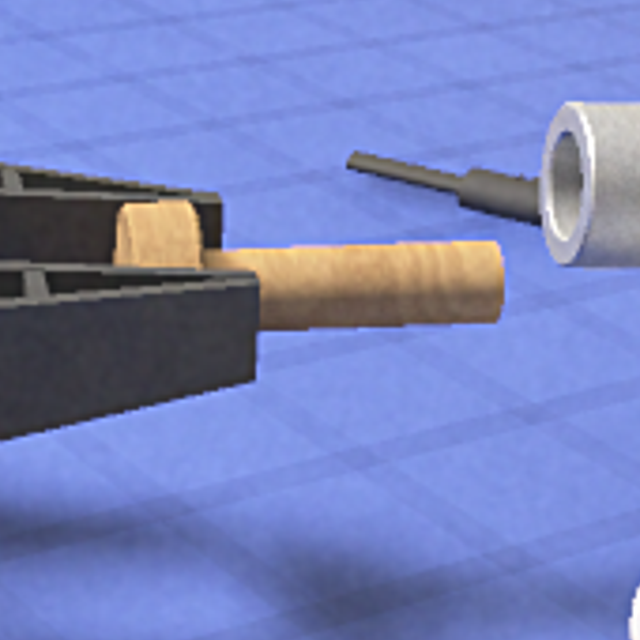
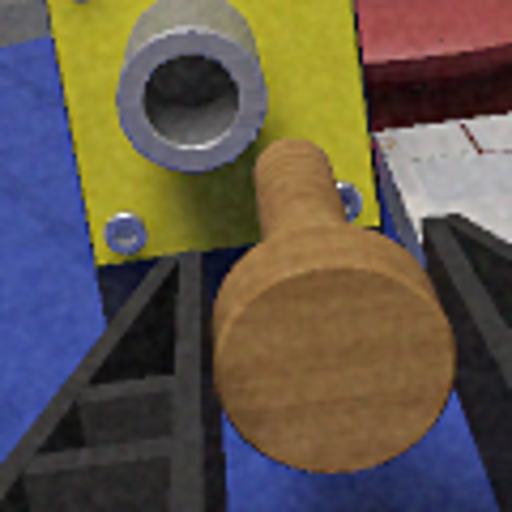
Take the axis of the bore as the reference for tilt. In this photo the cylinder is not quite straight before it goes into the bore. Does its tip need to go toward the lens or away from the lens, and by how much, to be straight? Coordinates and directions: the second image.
Away from the lens, 2.6°
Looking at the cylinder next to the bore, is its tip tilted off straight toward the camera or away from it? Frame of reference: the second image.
Its tip is tilted off toward the camera.
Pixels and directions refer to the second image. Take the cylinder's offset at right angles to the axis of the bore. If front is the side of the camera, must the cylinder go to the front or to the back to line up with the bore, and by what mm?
To the front, 7 mm.
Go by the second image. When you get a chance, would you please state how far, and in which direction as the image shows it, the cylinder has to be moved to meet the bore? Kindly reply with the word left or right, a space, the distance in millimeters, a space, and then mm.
left 11 mm
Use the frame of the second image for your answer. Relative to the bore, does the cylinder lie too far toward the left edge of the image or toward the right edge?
It lies too far toward the right edge.
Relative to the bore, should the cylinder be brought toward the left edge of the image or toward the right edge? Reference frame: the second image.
It should be brought toward the left edge.
